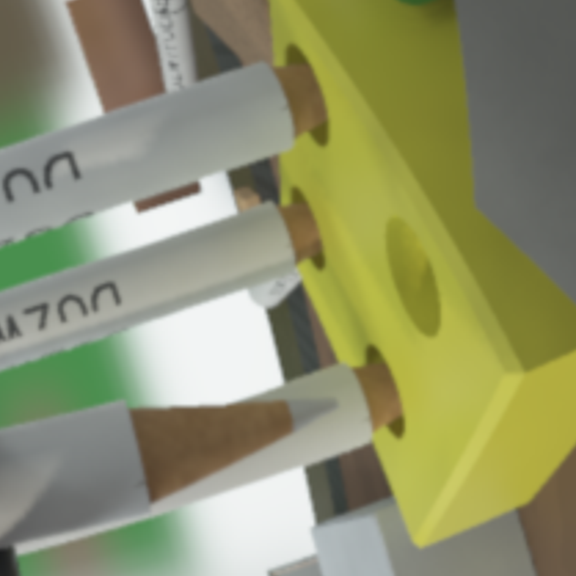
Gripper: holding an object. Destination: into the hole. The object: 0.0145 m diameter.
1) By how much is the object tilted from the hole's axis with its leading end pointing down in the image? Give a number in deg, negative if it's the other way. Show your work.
Leading end at [336, 402]
30 mm back along its center line: [104, 465]
If it were straight, that would be at [108, 478]
The difference has a component of 15.0 px up in the image
At about 8.03 px/mm, that's 15.0 / 8.03 = 1.9 mm
Its tail end leans asin(1.9 / 30) = 4° that way, so its leading end points down in the image
=> 4
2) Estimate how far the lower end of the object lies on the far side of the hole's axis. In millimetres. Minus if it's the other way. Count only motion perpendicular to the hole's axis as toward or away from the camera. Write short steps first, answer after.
Leading end at [336, 402], hole at [412, 277]
Gap along the axis ≈ 17.1 mm
Pushed straight in, it lands at [455, 356]
Its miss has a component of 15.8 px closer to the camera
Scale that way ≈ 2.49 px/mm
Offset = 15.8 / 2.49 = 6.3 mm
=> -6.3
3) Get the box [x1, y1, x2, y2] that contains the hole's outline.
[385, 215, 441, 337]
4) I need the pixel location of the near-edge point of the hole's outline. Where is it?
[431, 265]
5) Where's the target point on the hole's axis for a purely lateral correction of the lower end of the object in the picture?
[299, 318]
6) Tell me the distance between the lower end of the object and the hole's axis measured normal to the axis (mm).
13.4
